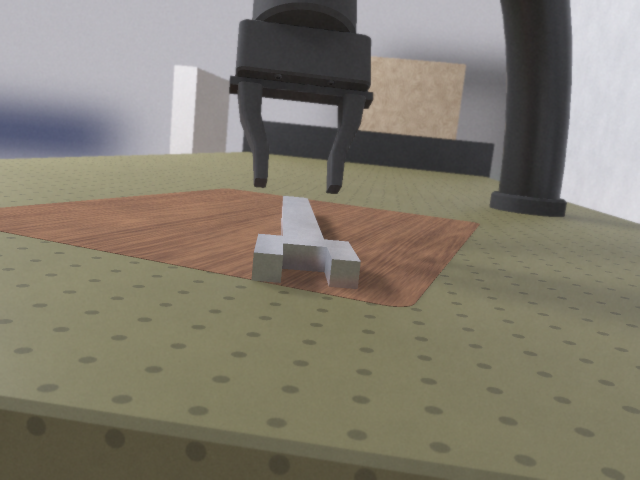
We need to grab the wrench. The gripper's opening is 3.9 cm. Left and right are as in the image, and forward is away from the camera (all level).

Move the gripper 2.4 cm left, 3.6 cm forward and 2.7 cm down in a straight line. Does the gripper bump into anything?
Yes
